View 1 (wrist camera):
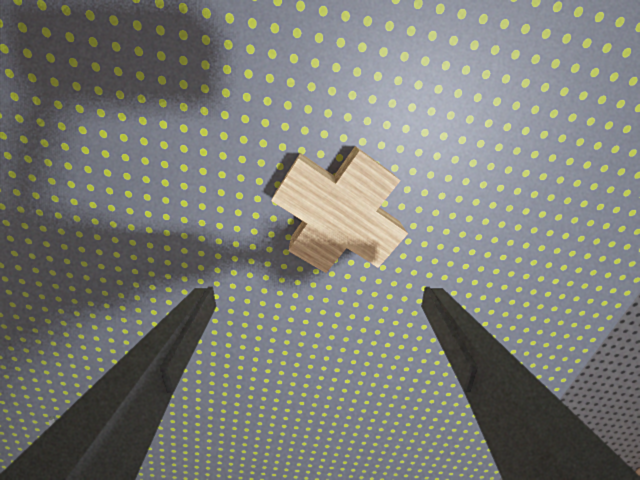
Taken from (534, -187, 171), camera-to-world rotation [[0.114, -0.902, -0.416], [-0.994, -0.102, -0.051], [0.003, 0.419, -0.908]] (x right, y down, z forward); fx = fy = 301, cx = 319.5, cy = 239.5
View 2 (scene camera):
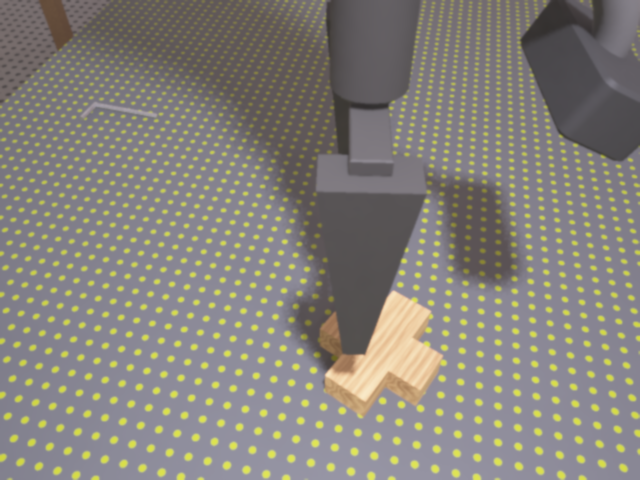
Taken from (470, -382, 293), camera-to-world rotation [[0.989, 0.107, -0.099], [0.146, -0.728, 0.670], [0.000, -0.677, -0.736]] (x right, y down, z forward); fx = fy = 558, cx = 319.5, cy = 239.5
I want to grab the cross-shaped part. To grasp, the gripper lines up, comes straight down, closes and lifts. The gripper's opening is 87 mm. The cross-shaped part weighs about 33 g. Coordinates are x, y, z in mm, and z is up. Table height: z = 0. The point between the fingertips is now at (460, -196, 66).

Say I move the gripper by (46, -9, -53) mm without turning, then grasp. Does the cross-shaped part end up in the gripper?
No.

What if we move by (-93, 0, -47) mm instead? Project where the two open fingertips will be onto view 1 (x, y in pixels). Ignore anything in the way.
(240, 367) and (366, 366)
